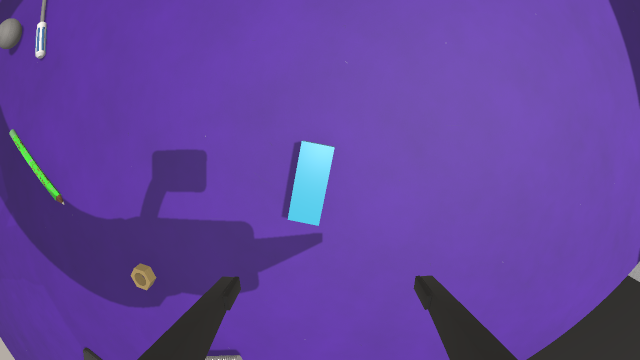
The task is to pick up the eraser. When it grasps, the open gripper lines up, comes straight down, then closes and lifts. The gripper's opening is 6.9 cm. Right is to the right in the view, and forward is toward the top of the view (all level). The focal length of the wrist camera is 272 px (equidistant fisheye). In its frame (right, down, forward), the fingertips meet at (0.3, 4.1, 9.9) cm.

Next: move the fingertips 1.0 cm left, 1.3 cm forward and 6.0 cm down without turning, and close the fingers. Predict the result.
The fingers miss it, and close on air.

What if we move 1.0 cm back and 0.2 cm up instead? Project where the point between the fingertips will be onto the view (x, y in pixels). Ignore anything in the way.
(327, 309)

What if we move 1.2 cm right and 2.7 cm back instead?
(353, 336)
